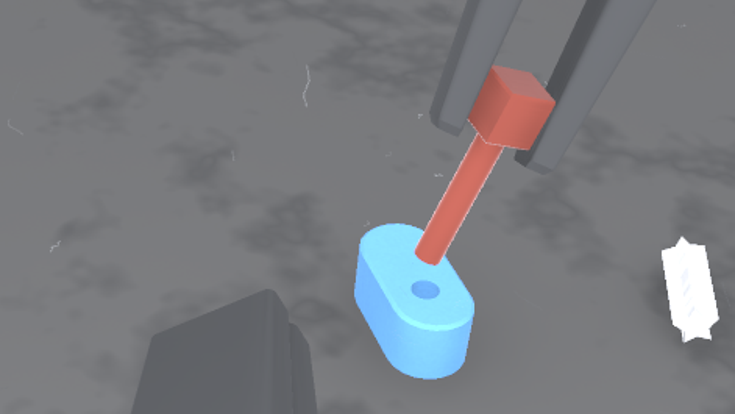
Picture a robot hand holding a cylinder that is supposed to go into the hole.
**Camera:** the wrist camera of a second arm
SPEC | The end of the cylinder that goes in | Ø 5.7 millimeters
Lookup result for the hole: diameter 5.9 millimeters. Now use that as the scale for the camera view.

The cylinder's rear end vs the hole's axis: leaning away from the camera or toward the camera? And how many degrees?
Away, 9 degrees
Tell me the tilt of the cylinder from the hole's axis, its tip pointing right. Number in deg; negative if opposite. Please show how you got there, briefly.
Tip at [427, 256]
30 mm back along its center line: [496, 128]
If it were straight, that would be at [447, 126]
The difference has a component of 49.1 px right
At about 5.49 px/mm, that's 49.1 / 5.49 = 8.9 mm
Its rear end leans asin(8.9 / 30) = 17° that way, so its tip points left
Final answer: -17
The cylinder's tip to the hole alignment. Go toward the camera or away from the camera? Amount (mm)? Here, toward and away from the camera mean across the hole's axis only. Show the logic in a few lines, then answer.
Tip at [427, 256], hole at [425, 289]
Gap along the axis ≈ 9.4 mm
Pushed straight in, it lands at [421, 292]
Its miss has a component of 3.6 px toward the camera
Scale that way ≈ 3.15 px/mm
Offset = 3.6 / 3.15 = 1.1 mm
Final answer: Away, 1.1 mm
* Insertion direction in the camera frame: [-0.06, 0.72, 0.69]
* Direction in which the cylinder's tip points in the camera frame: [-0.37, 0.73, 0.57]
